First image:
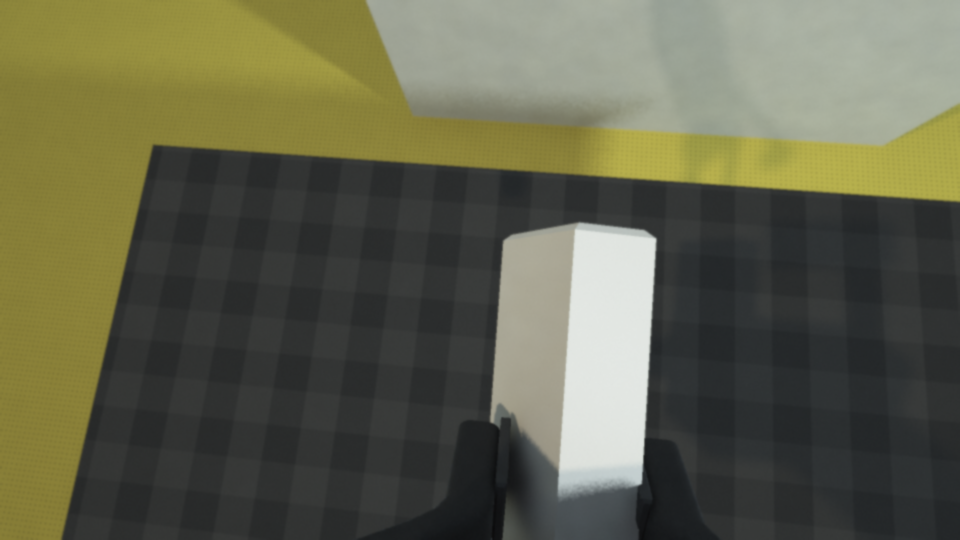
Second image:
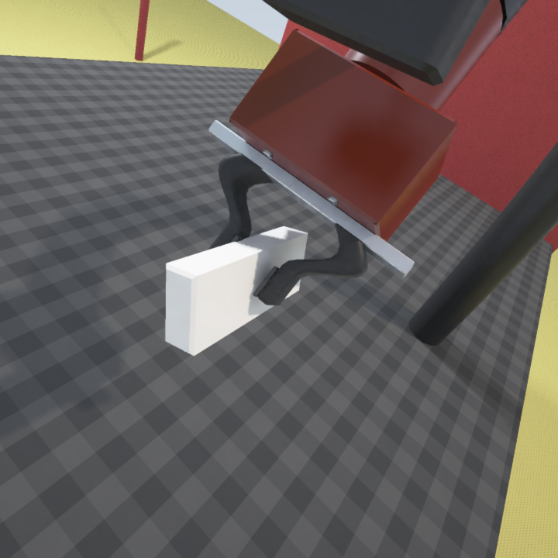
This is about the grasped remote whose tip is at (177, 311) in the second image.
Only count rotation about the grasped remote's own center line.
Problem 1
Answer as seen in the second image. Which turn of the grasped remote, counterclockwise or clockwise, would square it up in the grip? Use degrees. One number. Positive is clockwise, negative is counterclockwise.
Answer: 21.2
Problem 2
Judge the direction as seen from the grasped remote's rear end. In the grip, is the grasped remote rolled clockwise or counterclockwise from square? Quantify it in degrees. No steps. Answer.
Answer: clockwise, 21.2 degrees
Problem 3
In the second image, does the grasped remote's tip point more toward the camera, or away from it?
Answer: toward
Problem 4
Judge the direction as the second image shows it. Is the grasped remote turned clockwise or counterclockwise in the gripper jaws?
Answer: counterclockwise
